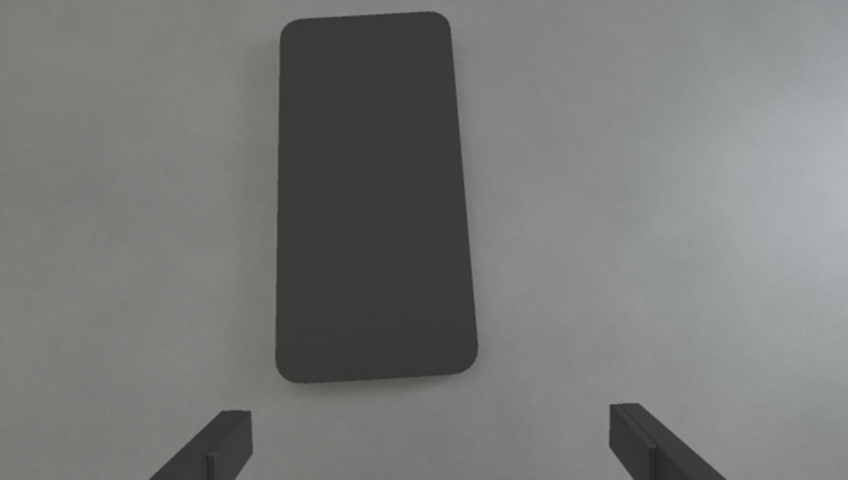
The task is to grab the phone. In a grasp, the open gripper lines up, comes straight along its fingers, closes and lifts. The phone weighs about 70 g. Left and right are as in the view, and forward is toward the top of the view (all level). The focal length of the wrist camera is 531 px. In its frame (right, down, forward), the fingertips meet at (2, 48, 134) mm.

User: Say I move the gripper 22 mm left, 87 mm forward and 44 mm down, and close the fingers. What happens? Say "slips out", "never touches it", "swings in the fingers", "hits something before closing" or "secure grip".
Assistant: secure grip

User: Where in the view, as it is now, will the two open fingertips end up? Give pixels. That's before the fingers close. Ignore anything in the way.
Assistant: (251, 178) and (490, 173)

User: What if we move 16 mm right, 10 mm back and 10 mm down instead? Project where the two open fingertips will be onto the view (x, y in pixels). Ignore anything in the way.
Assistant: (322, 470) and (661, 464)

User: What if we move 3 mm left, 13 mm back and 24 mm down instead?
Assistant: (264, 474) and (575, 469)

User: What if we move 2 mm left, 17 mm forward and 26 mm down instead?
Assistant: (277, 365) and (569, 360)

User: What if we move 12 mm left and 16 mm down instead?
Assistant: (228, 426) and (546, 421)

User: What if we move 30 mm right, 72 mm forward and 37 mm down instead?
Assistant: (387, 208) and (640, 203)
